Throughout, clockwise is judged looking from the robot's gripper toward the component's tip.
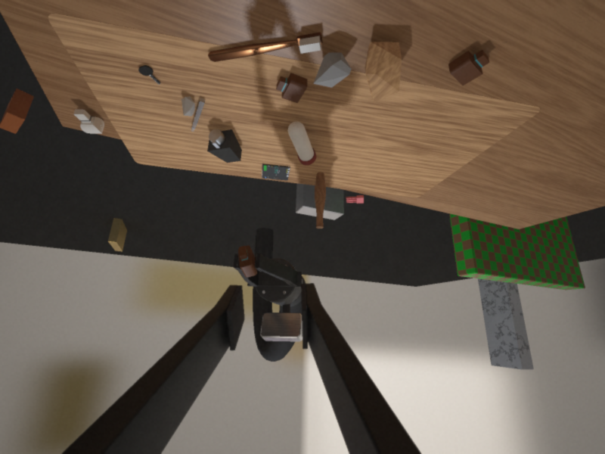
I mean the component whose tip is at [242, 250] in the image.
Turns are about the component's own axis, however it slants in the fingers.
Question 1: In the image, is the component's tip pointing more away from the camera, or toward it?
toward
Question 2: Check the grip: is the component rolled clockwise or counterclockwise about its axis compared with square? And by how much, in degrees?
19° clockwise
